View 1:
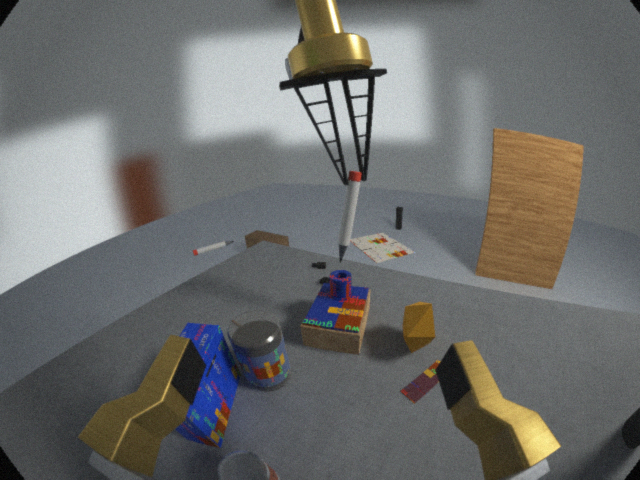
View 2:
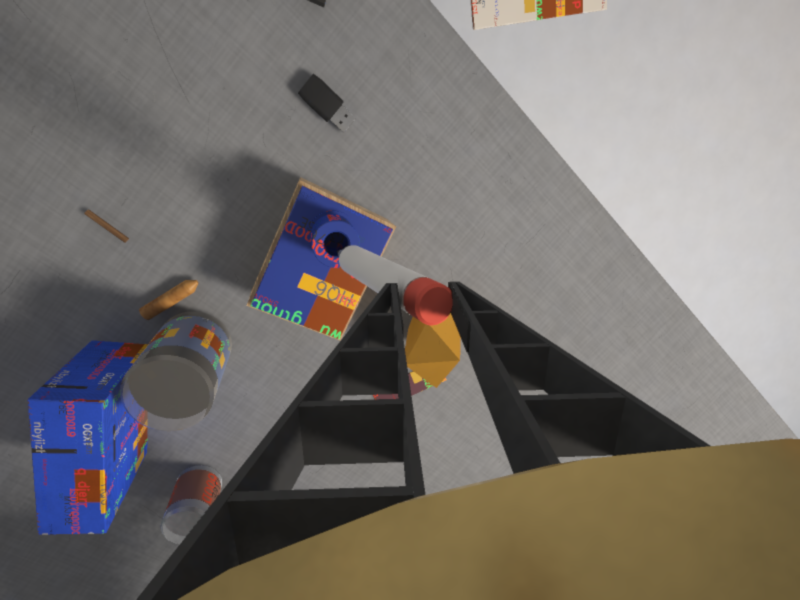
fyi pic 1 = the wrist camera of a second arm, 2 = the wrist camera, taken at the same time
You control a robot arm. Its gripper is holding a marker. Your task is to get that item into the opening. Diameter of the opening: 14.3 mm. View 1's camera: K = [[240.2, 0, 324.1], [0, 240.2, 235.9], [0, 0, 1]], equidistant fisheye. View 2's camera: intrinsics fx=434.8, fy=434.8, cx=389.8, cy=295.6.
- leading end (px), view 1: [340, 262]
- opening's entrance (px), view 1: [340, 275]
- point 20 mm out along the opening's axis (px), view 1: [340, 260]
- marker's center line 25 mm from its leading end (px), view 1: [343, 242]
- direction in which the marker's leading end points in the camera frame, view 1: [-0.14, 0.95, 0.29]
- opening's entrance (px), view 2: [336, 244]
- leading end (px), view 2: [338, 251]
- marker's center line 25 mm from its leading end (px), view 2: [353, 260]
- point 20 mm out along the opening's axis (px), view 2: [339, 252]
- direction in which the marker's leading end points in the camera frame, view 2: [-0.39, -0.25, 0.89]
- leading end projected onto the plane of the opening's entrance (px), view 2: [336, 244]
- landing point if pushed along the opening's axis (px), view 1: [340, 275]
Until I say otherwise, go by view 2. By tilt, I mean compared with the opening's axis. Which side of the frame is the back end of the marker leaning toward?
Right
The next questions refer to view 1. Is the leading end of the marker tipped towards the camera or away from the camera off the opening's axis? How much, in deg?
6° towards
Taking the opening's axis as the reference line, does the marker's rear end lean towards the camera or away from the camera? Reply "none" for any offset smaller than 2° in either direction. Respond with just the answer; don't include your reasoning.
away
